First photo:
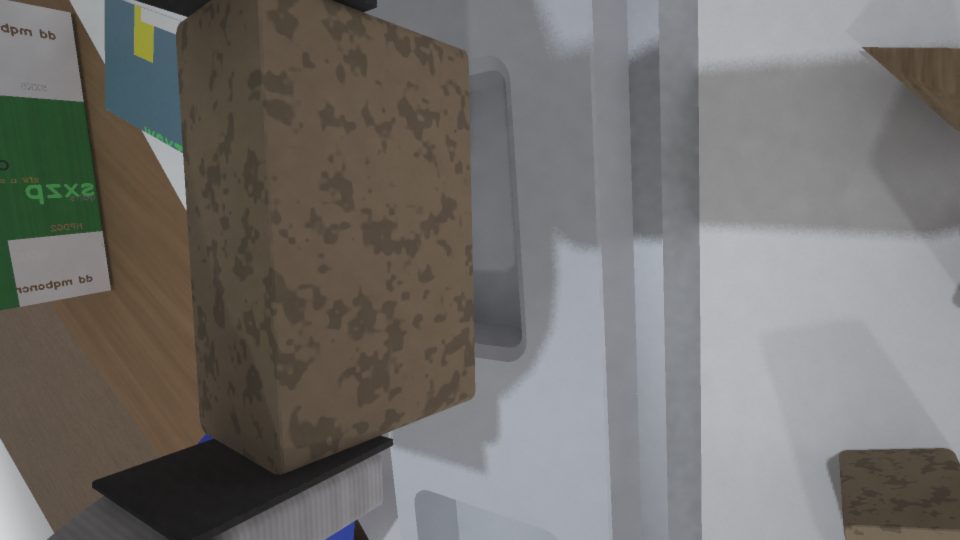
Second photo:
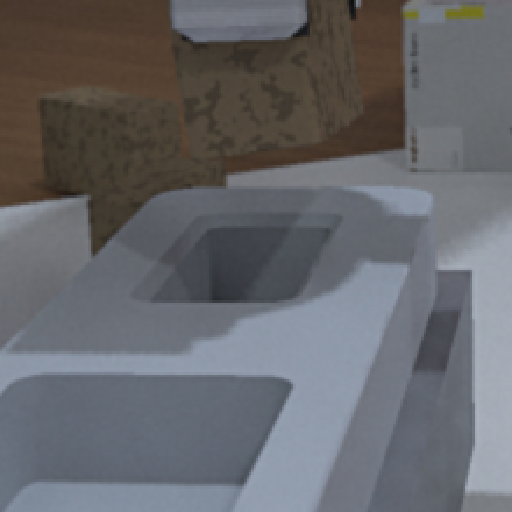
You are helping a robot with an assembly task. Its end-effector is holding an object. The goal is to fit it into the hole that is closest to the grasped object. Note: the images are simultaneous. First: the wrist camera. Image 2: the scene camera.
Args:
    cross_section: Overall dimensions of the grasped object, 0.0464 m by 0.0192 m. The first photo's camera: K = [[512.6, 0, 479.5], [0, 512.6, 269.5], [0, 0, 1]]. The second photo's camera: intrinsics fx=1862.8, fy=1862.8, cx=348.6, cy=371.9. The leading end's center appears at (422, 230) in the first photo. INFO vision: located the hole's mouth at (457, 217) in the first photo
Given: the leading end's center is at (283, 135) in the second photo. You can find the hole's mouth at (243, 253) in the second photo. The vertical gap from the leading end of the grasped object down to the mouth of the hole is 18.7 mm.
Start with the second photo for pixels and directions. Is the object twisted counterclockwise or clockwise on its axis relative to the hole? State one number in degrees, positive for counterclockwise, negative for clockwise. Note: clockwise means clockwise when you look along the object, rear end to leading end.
0
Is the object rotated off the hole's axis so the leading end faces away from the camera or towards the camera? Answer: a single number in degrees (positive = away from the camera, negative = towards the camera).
-7
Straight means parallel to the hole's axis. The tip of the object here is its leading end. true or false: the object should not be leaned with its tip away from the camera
false
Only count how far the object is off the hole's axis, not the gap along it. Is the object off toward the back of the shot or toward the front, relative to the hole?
Toward the front
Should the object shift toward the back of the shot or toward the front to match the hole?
Toward the back
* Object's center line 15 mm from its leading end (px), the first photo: (331, 231)
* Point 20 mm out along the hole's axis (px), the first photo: (379, 230)
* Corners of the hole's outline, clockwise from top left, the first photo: (399, 88), (498, 65), (517, 352), (424, 340)
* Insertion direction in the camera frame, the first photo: [0.54, -0.18, 0.82]
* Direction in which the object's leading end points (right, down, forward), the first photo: [0.65, -0.07, 0.76]
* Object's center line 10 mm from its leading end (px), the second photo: (273, 69)
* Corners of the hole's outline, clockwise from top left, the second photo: (208, 215), (333, 215), (284, 298), (139, 298)
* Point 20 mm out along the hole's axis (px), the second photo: (236, 126)
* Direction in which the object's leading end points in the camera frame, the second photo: [0.14, 0.97, 0.21]
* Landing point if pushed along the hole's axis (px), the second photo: (289, 254)
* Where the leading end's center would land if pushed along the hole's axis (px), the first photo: (491, 218)
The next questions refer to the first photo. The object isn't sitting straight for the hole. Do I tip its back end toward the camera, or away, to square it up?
Toward
